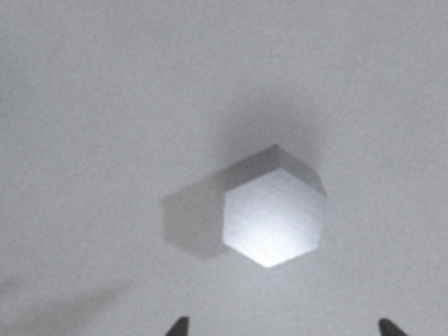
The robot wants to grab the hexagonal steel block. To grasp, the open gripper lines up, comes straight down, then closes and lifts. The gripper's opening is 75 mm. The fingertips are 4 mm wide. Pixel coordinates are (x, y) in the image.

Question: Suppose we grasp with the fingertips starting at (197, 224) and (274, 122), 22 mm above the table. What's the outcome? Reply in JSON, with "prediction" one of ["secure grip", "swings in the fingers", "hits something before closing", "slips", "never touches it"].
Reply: {"prediction": "slips"}
